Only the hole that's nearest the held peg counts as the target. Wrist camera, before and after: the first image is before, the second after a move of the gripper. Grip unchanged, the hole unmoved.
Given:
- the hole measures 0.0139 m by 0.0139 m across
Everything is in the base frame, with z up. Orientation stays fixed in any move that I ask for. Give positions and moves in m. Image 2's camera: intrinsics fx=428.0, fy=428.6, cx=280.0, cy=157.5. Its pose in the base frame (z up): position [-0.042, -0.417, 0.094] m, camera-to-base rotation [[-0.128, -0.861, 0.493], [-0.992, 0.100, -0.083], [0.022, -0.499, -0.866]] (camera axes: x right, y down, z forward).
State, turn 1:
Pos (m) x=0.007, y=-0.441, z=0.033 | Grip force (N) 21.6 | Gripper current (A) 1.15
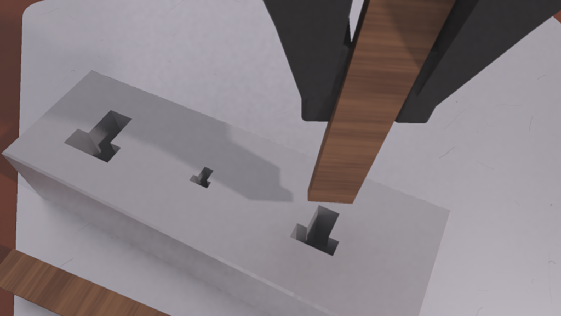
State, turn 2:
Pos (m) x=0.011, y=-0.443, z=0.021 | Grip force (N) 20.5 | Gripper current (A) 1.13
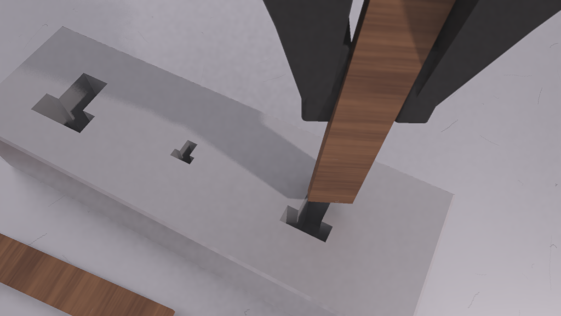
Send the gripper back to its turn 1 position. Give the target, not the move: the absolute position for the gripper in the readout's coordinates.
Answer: x=0.007, y=-0.441, z=0.033
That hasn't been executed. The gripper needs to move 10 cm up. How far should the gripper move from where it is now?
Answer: x=0.000, y=0.000, z=0.100
